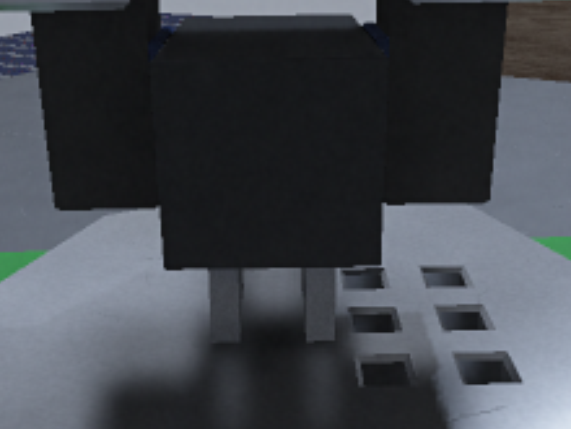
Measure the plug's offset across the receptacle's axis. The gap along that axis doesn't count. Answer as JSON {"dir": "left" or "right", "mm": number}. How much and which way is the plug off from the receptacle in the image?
{"dir": "left", "mm": 20}

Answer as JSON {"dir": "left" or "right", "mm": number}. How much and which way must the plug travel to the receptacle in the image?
{"dir": "right", "mm": 20}

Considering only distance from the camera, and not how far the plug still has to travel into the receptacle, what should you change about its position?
Move it closer to the camera

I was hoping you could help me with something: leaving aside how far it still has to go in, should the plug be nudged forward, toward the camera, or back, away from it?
forward
